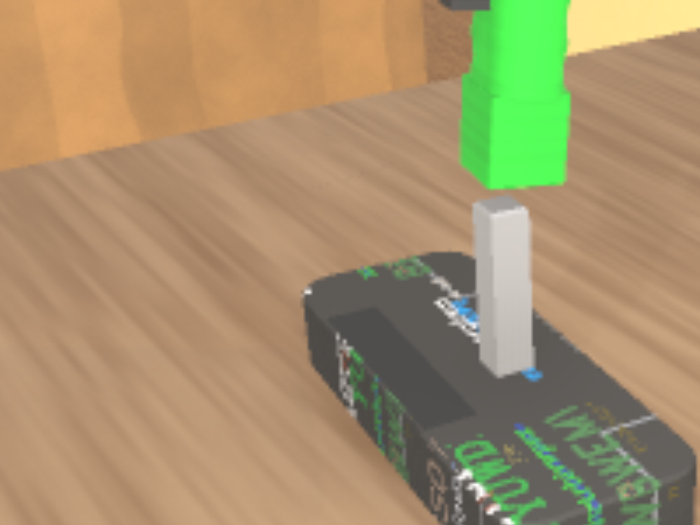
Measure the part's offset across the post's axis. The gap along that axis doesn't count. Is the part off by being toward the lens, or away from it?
Away from the lens, 6.4 mm.
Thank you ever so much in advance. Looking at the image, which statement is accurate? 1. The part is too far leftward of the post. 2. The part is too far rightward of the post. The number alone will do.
2
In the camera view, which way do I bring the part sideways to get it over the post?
To the left
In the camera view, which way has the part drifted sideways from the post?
To the right
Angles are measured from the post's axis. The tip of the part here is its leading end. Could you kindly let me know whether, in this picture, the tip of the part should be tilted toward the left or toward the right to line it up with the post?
The tip should be tilted toward the right.
